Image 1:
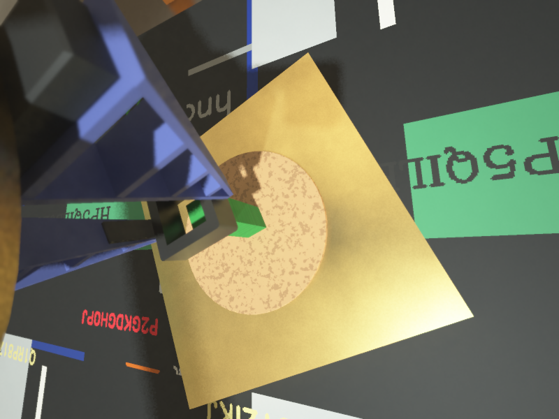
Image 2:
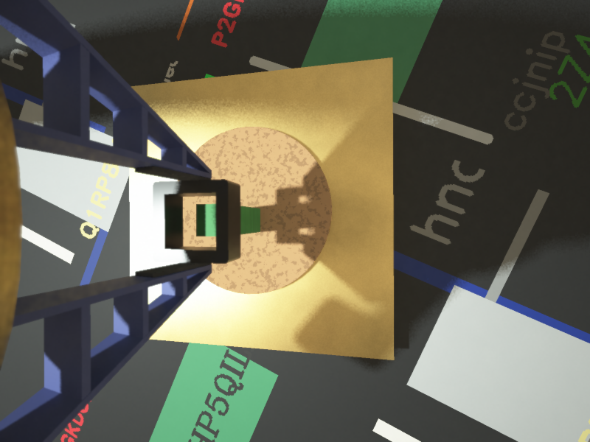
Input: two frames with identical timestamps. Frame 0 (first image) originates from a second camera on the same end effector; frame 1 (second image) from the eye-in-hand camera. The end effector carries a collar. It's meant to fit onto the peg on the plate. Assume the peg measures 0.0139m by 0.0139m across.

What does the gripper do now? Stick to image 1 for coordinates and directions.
It's lined up and straight, so guide it straight on.
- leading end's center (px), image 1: [200, 213]
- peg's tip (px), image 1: [200, 211]
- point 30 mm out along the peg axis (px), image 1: [139, 198]
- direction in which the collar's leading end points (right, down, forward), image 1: [0.42, 0.15, 0.89]
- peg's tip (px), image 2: [211, 220]
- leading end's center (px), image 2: [206, 221]
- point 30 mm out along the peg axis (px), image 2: [164, 219]
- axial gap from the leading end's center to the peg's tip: 1 mm
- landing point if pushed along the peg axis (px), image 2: [207, 221]
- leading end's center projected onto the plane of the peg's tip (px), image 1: [202, 214]
